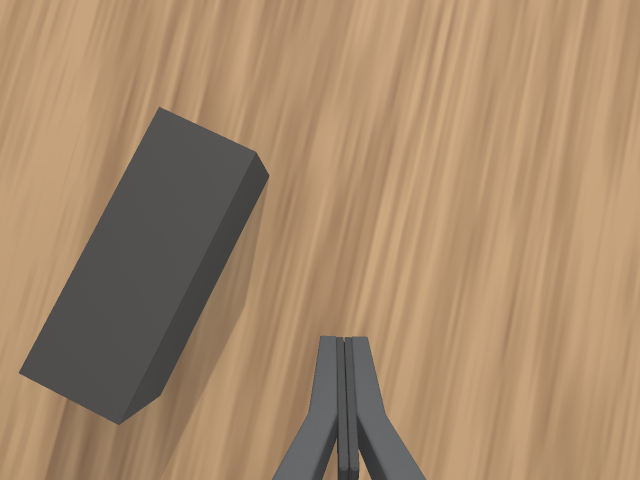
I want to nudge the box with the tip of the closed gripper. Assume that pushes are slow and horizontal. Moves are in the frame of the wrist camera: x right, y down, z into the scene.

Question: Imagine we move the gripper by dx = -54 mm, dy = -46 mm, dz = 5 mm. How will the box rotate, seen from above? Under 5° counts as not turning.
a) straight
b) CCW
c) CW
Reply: b

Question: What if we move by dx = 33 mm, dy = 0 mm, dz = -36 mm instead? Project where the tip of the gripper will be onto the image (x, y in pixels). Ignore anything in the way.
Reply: (542, 404)

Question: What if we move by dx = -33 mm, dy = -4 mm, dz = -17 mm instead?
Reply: (200, 349)
